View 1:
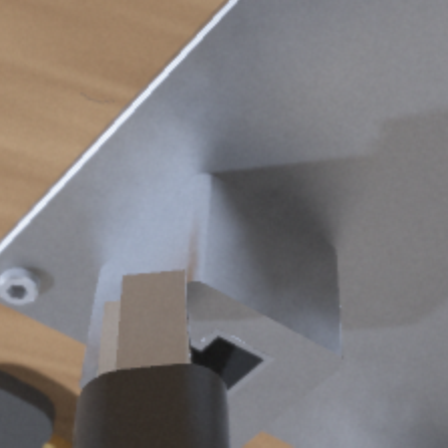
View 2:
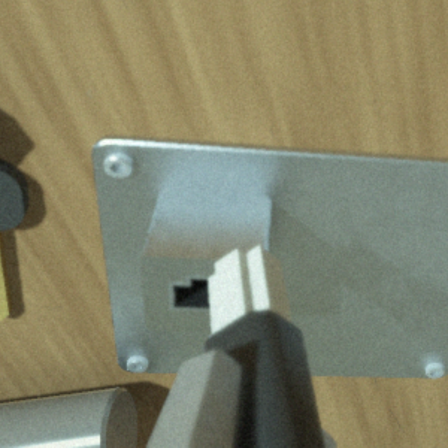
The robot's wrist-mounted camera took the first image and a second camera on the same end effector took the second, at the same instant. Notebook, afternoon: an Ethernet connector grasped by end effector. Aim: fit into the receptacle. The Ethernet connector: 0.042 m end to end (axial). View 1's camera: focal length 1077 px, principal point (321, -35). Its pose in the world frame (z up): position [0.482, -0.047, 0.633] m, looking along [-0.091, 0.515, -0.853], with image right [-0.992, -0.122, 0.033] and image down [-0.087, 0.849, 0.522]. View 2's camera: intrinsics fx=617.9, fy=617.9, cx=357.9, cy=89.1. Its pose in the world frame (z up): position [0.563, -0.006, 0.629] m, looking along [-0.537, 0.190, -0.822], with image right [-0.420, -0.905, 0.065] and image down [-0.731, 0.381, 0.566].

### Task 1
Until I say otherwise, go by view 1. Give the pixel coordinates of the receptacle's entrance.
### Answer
(211, 373)
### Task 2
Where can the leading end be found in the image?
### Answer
(157, 314)
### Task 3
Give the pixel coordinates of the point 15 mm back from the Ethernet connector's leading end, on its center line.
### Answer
(155, 419)
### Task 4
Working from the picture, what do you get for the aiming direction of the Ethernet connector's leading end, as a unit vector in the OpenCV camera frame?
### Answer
[-0.12, -0.38, 0.92]
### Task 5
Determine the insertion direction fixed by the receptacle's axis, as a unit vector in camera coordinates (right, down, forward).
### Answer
[-0.03, -0.52, 0.85]
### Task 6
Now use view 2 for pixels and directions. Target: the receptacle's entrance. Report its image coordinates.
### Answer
(204, 297)
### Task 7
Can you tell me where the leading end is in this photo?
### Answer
(245, 269)
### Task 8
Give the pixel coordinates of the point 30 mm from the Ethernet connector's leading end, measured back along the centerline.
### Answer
(265, 429)
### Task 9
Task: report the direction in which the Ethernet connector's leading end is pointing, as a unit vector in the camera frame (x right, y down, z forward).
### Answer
[-0.25, -0.54, 0.80]
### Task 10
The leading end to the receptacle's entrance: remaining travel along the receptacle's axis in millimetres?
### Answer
3.2 mm
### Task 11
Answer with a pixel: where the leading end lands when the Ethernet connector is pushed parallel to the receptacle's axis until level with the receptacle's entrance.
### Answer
(246, 255)
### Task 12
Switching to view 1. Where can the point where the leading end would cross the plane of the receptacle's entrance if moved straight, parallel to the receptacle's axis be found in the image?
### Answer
(160, 291)
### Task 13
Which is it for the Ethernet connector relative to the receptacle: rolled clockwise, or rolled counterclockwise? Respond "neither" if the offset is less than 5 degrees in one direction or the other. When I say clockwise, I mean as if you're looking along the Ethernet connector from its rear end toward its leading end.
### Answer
counterclockwise
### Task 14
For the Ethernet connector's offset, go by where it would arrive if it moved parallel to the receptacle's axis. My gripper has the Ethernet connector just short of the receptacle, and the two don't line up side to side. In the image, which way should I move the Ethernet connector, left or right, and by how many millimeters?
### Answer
Right, 6.6 mm
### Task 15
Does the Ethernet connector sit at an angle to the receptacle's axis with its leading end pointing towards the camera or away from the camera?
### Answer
away
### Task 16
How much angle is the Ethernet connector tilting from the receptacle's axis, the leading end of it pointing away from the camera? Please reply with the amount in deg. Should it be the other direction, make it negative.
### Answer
10
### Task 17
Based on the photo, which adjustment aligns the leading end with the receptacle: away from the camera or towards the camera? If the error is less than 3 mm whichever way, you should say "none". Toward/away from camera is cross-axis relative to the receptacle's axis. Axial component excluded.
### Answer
away
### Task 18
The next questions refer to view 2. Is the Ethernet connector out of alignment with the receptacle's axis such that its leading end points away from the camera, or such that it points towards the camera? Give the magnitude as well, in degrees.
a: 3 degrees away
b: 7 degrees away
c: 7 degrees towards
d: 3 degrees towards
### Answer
a
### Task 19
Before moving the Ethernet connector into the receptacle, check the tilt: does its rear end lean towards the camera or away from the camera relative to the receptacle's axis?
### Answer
towards
